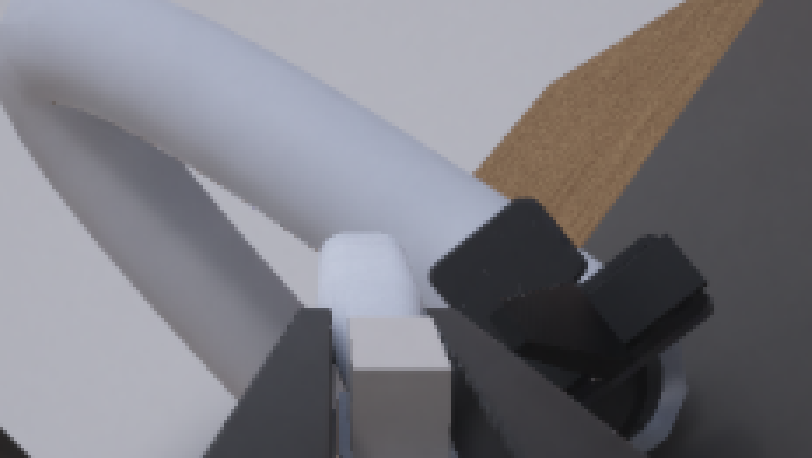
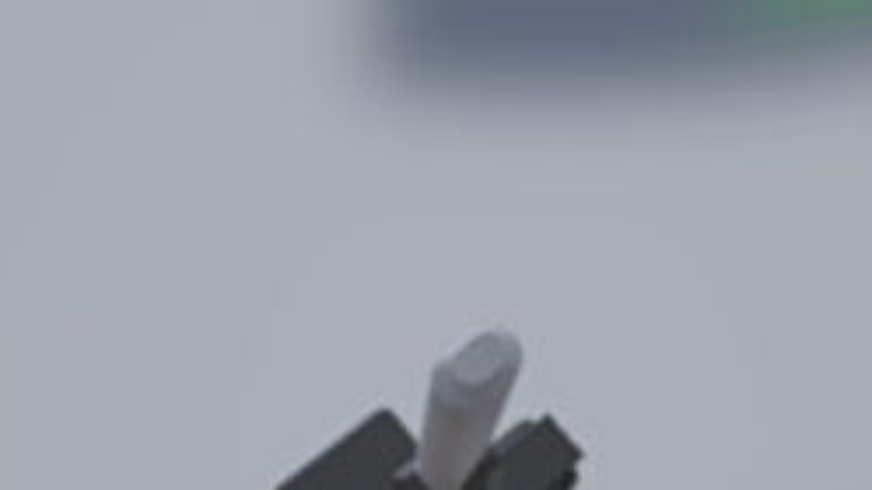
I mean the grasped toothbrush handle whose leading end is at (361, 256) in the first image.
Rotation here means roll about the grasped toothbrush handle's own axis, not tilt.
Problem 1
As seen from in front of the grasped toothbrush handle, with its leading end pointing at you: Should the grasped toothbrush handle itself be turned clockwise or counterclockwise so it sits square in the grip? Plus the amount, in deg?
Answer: 1° clockwise
